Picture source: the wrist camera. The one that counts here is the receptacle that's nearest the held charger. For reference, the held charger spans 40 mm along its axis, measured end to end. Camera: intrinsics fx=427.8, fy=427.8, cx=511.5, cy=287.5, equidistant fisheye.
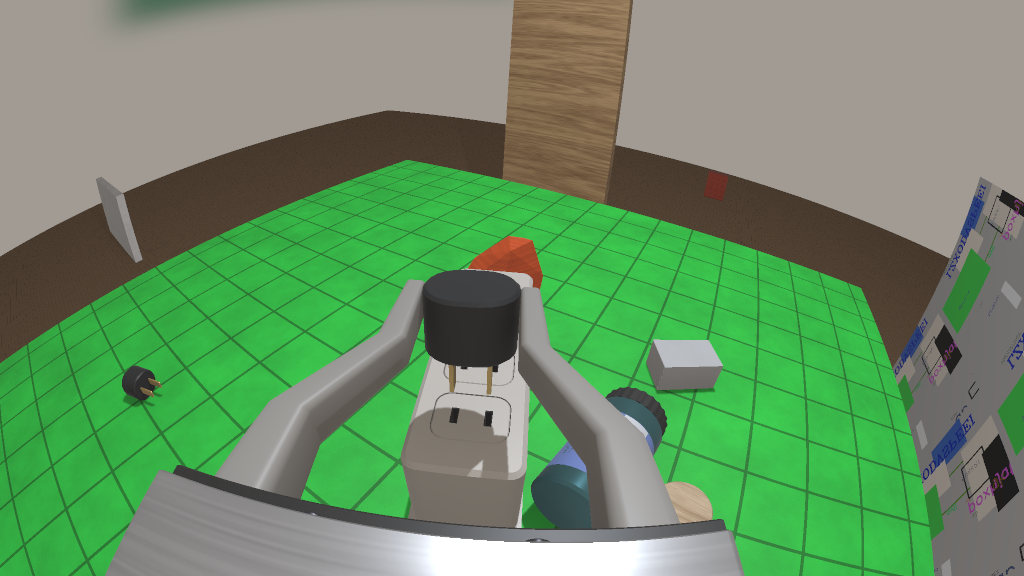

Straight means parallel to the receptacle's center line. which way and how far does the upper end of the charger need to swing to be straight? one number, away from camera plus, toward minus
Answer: -7°

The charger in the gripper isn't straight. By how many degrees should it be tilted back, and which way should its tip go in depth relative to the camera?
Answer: 7°, tip away from the camera
